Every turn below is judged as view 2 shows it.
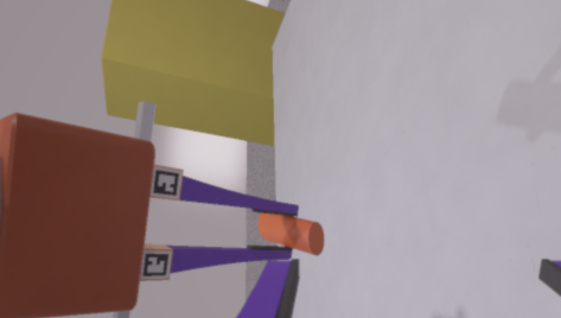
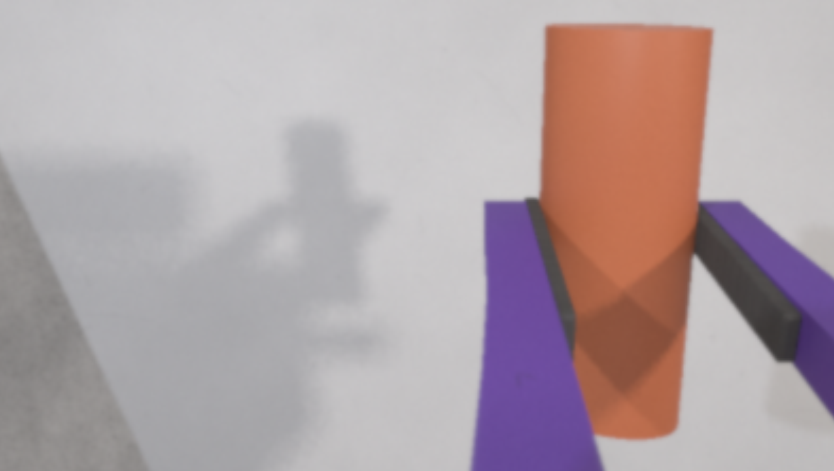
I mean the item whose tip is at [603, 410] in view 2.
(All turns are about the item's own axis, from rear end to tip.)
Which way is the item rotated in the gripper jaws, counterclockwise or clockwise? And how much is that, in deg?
Clockwise, 18 deg
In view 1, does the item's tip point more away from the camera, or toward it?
Toward
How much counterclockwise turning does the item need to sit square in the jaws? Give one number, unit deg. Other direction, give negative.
18
